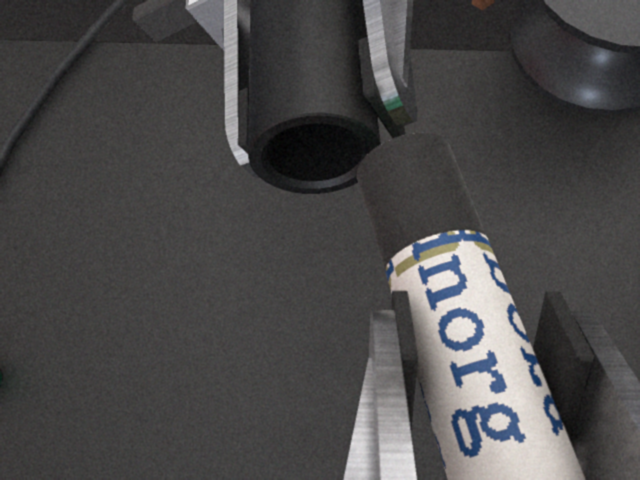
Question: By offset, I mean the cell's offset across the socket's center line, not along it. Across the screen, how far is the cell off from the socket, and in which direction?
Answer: 17 mm to the right

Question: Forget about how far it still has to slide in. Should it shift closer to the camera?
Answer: No

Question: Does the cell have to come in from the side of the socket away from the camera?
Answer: No

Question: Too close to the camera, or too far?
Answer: Too close.

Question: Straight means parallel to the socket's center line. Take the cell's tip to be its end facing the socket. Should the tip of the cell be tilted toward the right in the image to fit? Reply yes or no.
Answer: yes

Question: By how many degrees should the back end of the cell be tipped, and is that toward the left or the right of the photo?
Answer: 10°, toward the left.

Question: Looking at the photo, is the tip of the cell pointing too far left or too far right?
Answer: It's pointing too far left.
